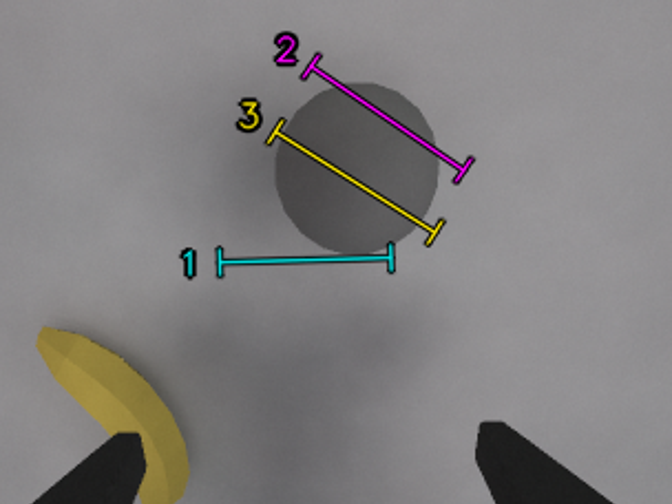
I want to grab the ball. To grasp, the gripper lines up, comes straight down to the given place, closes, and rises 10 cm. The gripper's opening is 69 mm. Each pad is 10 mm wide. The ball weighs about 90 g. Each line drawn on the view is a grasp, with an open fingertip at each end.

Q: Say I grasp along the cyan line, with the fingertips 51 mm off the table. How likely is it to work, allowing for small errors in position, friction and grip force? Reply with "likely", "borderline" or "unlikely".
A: unlikely
